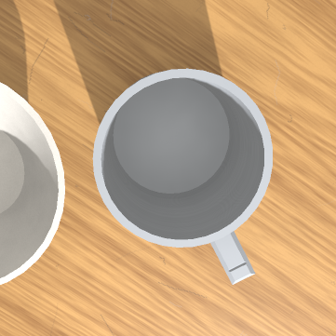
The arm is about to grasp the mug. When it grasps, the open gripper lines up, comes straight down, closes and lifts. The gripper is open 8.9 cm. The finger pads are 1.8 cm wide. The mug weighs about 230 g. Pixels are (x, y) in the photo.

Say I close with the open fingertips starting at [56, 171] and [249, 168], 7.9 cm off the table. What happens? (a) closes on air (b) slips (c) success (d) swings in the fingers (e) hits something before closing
e
